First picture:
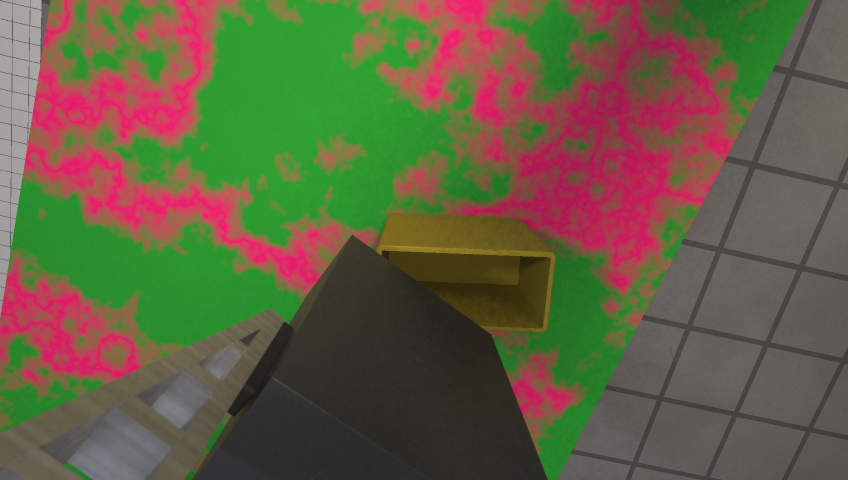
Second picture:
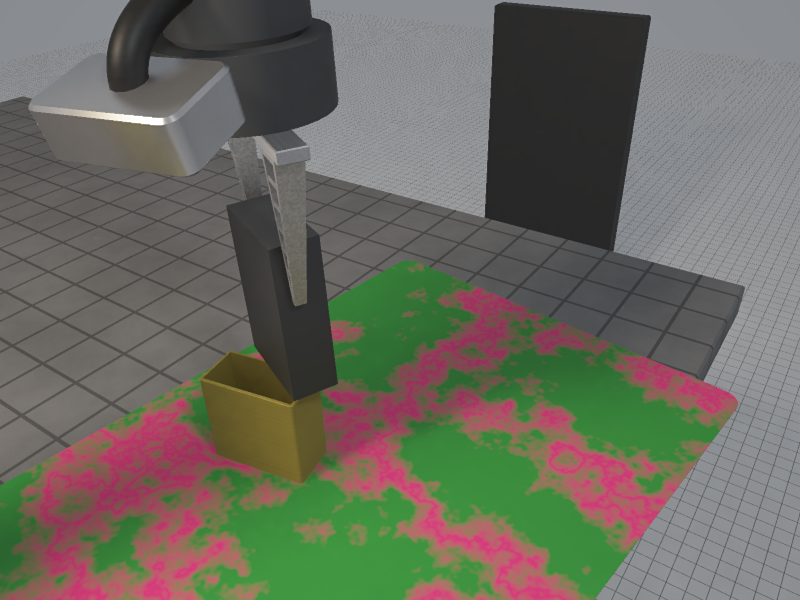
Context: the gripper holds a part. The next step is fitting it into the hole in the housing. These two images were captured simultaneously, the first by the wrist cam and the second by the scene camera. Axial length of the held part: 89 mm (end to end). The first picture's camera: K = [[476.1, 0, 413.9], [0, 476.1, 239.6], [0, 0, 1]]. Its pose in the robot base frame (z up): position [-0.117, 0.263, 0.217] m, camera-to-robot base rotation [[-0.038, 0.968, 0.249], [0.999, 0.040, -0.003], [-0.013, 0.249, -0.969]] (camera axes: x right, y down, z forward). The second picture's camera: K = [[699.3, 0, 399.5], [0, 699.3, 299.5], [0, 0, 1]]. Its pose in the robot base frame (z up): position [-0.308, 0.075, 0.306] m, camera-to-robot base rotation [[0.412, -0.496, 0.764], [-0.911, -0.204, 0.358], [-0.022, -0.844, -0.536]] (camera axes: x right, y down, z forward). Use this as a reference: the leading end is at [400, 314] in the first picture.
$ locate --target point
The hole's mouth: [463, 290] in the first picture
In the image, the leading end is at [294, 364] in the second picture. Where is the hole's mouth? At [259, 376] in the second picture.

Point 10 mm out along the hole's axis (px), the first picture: [466, 300]
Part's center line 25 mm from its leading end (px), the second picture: [288, 327]
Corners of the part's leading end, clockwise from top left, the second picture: [254, 346], [294, 332], [338, 384], [294, 401]
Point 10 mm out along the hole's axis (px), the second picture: [256, 362]
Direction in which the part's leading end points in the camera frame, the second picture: [0.05, 0.84, 0.55]
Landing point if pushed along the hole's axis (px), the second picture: [296, 381]
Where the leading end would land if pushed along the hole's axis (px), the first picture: [401, 301]
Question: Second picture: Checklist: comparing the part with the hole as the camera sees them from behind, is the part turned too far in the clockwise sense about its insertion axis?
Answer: Yes
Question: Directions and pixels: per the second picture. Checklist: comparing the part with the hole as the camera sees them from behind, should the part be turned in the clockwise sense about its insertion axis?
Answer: No
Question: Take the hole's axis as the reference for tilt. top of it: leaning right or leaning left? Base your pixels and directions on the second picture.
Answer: left
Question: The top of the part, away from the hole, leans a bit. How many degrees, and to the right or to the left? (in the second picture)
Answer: 2° to the left
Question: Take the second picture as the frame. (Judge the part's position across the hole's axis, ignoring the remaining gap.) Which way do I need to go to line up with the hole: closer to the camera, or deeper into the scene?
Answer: Deeper into the scene.
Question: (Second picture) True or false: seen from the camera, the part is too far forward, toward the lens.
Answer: True
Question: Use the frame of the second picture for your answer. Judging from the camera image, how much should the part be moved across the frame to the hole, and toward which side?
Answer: 20 mm toward the left
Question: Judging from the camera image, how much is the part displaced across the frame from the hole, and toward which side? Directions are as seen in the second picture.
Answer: 20 mm toward the right
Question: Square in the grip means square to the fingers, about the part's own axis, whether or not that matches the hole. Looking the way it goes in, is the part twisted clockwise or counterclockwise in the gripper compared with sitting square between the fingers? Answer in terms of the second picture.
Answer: It's twisted counterclockwise in the gripper.
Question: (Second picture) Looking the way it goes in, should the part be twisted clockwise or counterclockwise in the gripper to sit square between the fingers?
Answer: It should be twisted clockwise in the gripper.
